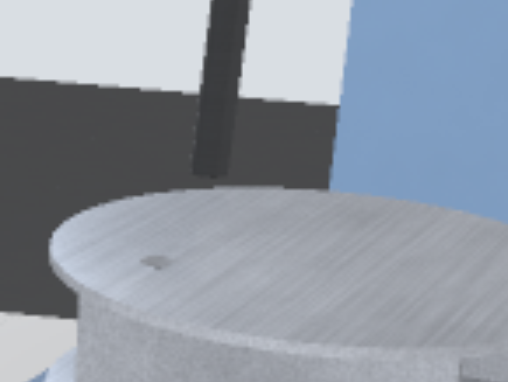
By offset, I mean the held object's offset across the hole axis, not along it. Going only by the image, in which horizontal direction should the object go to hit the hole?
Leftward

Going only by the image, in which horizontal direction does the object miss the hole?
Rightward

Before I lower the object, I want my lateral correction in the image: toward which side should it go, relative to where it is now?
The left.

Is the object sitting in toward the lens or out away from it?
in

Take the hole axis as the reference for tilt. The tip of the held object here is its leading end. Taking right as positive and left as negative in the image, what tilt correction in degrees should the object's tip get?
3°

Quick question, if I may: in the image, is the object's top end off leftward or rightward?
It is off 3° rightward.

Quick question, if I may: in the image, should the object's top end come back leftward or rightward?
It should come back 3° leftward.
